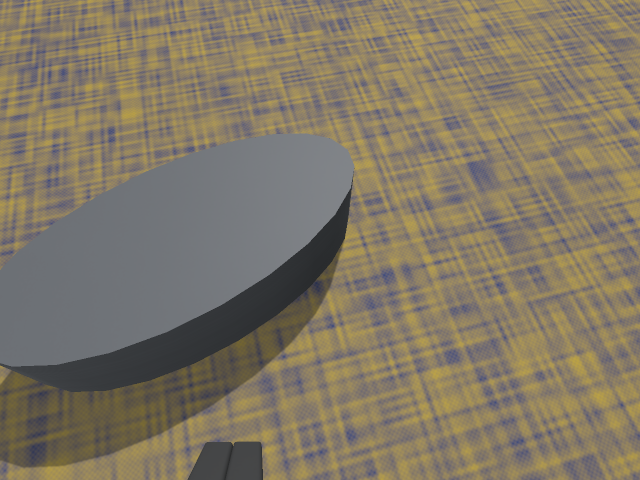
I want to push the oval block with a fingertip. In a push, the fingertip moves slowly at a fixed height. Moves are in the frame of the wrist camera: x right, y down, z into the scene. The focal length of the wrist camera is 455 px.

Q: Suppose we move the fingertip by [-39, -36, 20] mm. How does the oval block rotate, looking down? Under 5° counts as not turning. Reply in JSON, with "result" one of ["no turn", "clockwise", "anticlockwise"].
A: {"result": "clockwise"}

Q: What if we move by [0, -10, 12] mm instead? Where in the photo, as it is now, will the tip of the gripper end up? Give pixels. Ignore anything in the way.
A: [242, 421]
